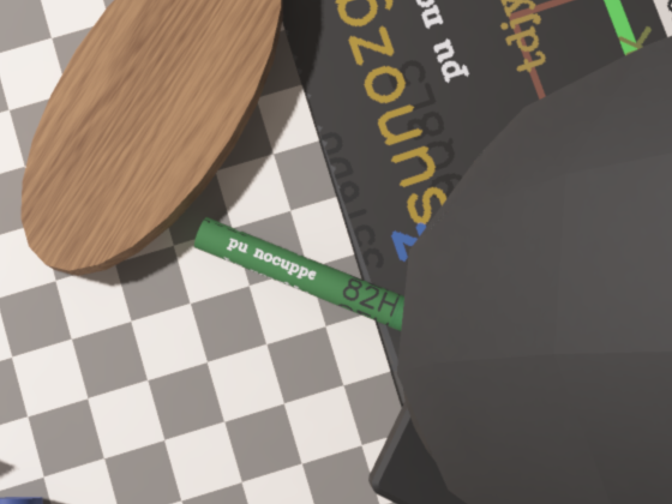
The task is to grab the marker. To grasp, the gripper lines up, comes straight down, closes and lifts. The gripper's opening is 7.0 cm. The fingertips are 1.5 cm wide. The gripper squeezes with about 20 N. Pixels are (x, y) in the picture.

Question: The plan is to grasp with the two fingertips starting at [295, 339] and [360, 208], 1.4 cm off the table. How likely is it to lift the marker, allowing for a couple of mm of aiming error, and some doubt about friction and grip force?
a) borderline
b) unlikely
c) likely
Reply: a
